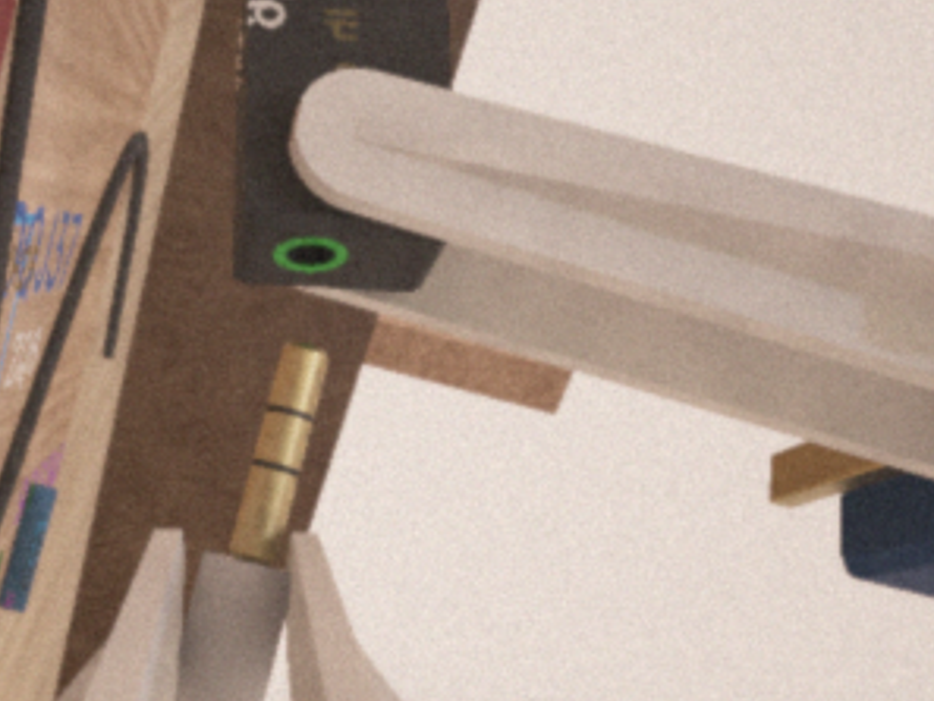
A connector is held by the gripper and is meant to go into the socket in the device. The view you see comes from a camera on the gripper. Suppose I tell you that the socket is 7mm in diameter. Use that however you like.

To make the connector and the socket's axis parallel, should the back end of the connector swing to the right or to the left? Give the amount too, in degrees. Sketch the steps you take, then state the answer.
Tip at (307, 346)
30 mm back along its center line: (250, 562)
If it were straight, that would be at (306, 566)
The difference has a component of 57.2 px to the left
At about 7.71 px/mm, that's 57.2 / 7.71 = 7.4 mm
Its back end leans asin(7.4 / 30) = 14° that way, so its tip points to the right
=> Right, 14 deg
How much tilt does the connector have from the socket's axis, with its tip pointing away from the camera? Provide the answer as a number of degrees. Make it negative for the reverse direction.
-11
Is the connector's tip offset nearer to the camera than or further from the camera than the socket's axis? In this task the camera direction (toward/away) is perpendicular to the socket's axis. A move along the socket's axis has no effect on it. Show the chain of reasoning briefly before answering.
Tip at (307, 346), socket at (310, 254)
Gap along the axis ≈ 12.1 mm
Pushed straight in, it lands at (307, 265)
Its miss has a component of 10.2 px further from the camera
Scale that way ≈ 3.25 px/mm
Offset = 10.2 / 3.25 = 3.1 mm
=> Further
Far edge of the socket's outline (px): (310, 266)
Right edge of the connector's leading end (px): (323, 350)
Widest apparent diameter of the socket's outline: 52 px
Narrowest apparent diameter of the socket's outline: 23 px
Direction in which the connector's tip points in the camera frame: [0.26, -0.96, 0.10]
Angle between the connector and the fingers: 76 deg
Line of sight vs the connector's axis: 79 deg
